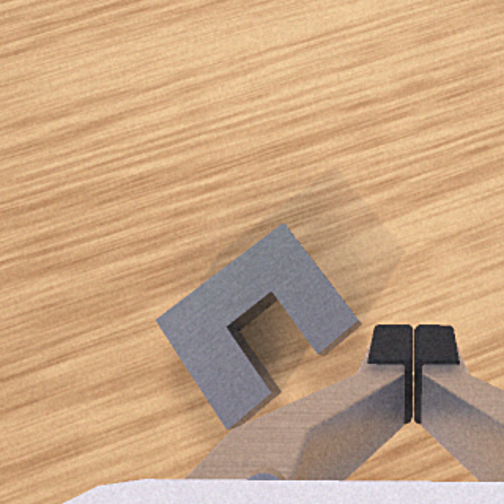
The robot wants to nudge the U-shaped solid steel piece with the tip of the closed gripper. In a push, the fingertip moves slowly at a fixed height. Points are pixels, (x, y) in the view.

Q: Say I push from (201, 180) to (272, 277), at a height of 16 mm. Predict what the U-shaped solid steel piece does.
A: It slides, and turns clockwise by about 25° (seen from above).
